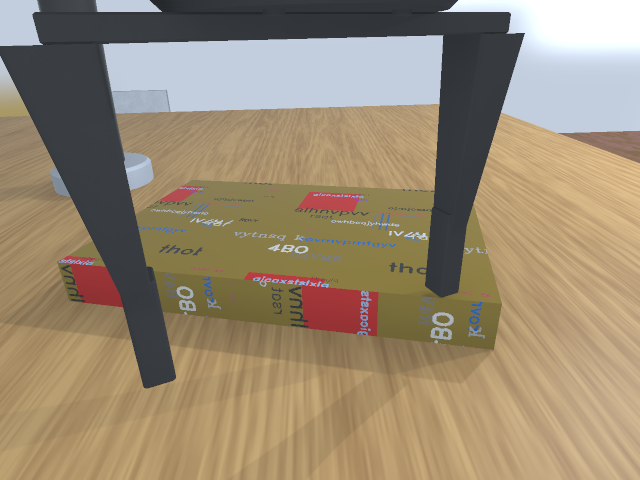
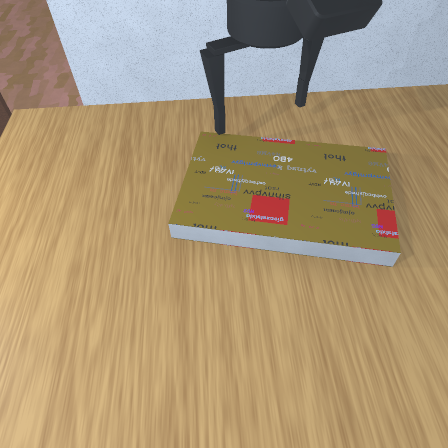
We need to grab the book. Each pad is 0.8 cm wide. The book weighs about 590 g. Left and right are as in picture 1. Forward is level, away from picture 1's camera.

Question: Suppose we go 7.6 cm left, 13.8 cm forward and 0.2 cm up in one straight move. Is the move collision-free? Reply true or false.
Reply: true
